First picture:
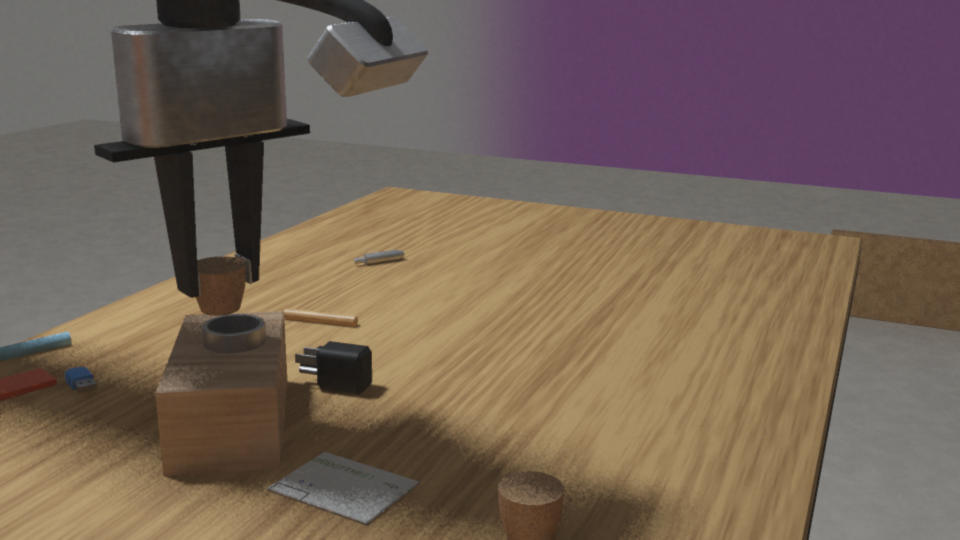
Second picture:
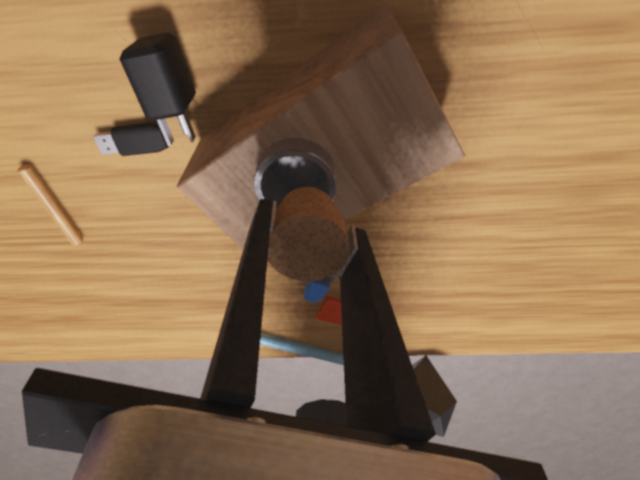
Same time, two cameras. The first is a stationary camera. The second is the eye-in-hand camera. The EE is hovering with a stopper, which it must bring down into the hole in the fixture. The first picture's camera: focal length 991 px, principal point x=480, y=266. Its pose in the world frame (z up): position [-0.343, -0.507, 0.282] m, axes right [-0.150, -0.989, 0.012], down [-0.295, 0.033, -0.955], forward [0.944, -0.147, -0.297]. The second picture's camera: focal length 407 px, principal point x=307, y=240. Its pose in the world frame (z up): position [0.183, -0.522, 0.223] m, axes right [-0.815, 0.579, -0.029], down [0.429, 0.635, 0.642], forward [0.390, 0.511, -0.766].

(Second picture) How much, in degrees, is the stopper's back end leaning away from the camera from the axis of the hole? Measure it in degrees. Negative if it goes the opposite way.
-1
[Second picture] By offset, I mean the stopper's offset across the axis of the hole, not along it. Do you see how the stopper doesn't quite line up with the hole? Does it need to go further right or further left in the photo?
It needs to go further left.
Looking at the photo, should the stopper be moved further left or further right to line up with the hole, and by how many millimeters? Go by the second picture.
Further left, 6.3 mm
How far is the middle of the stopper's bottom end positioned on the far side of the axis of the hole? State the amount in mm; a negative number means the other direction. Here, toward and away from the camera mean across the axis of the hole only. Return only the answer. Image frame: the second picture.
3.8
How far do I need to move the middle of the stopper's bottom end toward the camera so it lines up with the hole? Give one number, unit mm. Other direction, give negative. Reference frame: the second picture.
3.8
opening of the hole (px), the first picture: x=233, y=324
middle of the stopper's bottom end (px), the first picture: x=220, y=308
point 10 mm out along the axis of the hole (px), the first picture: x=232, y=309
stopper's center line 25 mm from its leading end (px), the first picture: x=217, y=270
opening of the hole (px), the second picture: x=295, y=187
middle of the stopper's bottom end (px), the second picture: x=307, y=209
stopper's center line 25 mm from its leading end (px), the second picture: x=307, y=245
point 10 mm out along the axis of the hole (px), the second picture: x=293, y=199
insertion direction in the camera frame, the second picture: [0.03, -0.64, 0.77]
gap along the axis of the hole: 11.4 mm
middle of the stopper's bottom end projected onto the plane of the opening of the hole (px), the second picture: x=308, y=195
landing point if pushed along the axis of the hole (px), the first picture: x=221, y=326
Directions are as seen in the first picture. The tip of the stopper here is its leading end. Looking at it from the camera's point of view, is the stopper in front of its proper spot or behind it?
front
